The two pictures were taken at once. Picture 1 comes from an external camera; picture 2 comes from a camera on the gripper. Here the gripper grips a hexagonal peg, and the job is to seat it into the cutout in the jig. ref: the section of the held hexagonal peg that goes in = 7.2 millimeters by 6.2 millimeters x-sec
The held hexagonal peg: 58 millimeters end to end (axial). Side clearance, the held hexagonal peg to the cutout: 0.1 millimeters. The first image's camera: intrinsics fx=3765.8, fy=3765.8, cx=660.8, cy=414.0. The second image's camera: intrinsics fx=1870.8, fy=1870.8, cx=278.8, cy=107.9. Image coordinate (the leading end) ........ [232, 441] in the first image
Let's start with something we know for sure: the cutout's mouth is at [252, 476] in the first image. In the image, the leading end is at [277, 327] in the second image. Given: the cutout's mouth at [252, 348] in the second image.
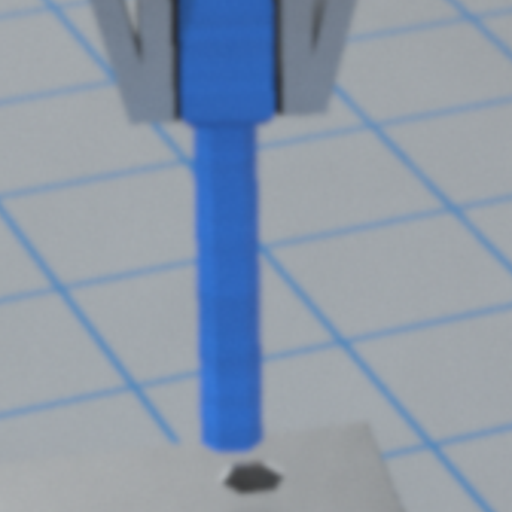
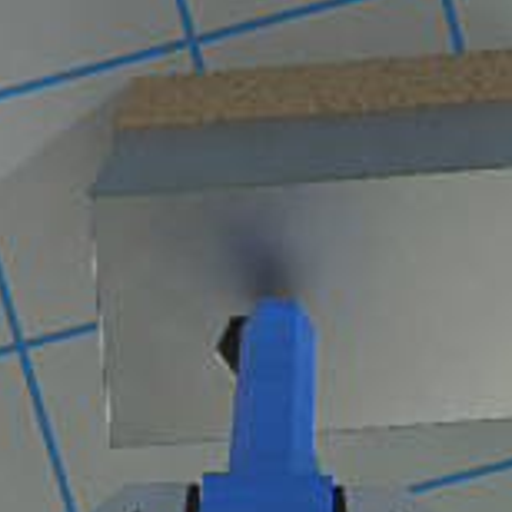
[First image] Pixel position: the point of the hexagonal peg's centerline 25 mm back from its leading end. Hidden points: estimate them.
[227, 239]

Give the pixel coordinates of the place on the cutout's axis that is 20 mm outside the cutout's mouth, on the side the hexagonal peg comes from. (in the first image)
[248, 329]

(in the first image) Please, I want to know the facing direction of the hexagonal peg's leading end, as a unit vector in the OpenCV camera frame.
[-0.02, 0.92, 0.39]

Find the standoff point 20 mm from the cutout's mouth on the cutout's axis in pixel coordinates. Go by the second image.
[249, 407]

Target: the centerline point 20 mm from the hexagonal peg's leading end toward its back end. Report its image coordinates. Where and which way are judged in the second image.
[273, 415]

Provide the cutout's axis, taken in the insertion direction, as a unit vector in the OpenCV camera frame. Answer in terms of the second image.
[0.00, -0.15, 0.99]

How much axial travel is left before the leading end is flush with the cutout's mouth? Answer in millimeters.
7.6 mm

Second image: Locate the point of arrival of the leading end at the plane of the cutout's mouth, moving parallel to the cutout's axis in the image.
[277, 307]

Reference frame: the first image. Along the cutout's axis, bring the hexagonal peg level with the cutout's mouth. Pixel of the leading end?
[233, 497]

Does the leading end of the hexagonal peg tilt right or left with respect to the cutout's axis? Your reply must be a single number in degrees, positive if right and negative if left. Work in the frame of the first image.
-1

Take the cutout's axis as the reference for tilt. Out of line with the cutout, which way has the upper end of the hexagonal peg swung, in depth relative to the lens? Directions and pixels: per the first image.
Away from the lens

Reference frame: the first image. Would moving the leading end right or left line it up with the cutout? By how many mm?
right, 2.3 mm

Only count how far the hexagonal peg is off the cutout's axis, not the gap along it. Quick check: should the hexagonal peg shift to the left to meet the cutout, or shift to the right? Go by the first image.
It should shift to the right.

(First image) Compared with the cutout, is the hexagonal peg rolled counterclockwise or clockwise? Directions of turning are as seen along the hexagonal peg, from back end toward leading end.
clockwise

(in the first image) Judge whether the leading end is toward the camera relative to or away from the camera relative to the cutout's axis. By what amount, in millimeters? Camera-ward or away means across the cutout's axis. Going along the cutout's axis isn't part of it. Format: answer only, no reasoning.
toward, 4.5 mm

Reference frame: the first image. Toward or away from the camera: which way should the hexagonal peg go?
Away from the camera
